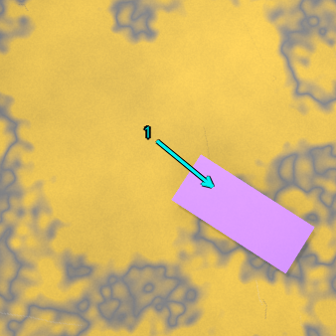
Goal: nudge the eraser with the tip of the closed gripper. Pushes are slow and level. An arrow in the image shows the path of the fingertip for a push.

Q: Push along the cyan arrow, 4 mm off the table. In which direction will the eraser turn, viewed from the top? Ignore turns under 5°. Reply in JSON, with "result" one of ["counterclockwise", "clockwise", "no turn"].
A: {"result": "no turn"}
